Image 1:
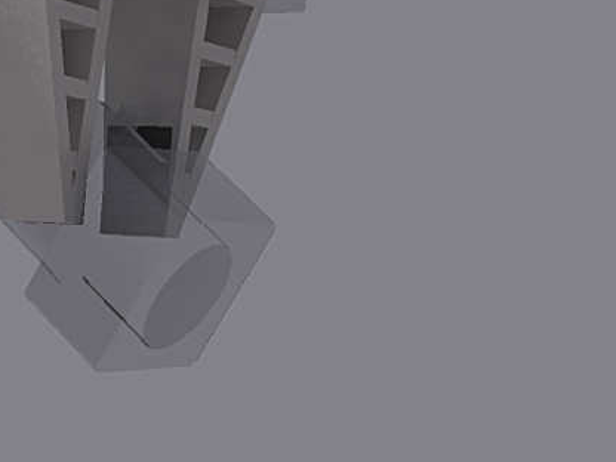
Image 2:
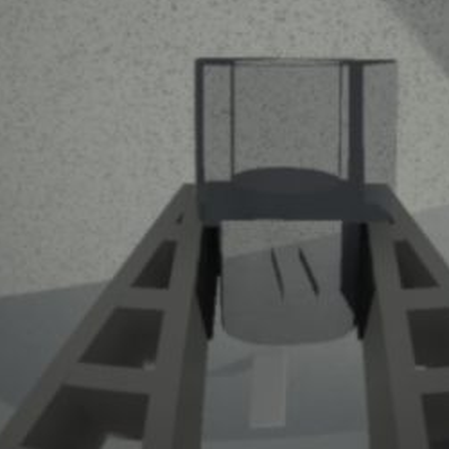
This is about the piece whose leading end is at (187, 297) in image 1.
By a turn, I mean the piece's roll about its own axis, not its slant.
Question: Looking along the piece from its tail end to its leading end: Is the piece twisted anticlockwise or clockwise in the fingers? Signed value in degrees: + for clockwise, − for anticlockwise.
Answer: +6

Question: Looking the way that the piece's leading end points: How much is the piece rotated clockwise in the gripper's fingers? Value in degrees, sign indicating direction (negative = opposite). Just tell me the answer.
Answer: +6
